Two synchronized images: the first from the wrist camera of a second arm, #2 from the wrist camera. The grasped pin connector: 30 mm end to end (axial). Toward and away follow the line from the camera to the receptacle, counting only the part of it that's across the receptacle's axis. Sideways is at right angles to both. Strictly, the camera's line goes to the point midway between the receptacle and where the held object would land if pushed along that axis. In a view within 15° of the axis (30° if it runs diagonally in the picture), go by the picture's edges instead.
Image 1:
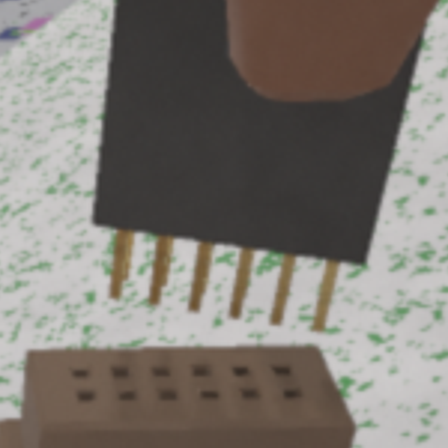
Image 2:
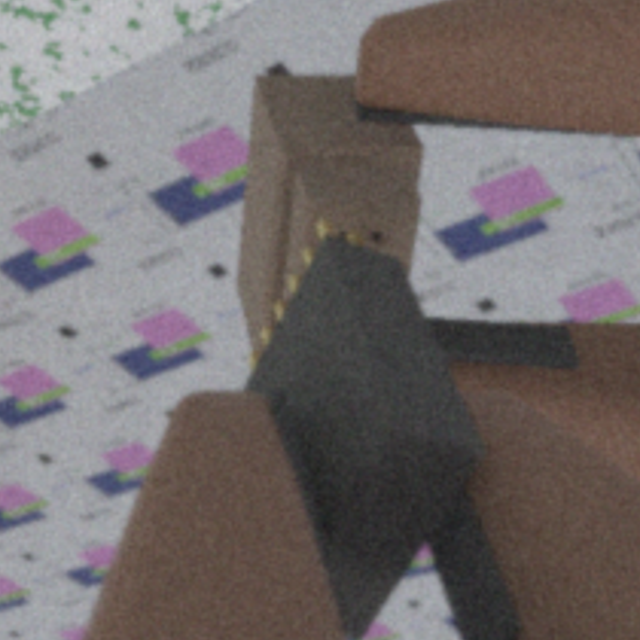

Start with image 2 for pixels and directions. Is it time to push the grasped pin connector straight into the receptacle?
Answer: No. Roll the grasped pin connector 20 degrees counterclockwise, as seen from its tail end. Shift the grasped pin connector 3.5 mm right and 4.2 mm farther from the camera. Then slide it straight in.

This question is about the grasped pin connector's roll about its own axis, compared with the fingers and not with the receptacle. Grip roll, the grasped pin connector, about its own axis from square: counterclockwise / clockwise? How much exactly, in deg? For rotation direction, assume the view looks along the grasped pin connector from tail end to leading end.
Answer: 20 degrees clockwise
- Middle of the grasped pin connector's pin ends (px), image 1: (217, 302)
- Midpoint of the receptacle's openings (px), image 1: (185, 382)
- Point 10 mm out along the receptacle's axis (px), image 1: (209, 240)
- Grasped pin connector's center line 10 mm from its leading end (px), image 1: (243, 157)
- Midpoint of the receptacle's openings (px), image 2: (352, 306)
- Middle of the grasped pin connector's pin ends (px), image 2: (302, 296)
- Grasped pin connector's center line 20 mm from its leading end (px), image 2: (348, 444)
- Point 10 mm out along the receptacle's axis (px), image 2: (376, 372)
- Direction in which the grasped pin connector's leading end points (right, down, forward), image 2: [-0.01, -0.52, 0.85]
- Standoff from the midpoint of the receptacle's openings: 2.8 mm
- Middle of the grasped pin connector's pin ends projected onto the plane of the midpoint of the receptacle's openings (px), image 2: (296, 279)
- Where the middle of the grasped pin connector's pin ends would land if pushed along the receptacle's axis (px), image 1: (210, 340)

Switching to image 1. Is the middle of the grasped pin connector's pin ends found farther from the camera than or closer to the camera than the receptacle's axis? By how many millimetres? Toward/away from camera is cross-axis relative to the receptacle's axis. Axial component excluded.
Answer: 5.3 mm farther

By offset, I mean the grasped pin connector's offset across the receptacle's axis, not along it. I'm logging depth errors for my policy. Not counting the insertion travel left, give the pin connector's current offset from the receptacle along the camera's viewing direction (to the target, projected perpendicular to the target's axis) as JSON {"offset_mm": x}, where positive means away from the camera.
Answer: {"offset_mm": 5.3}
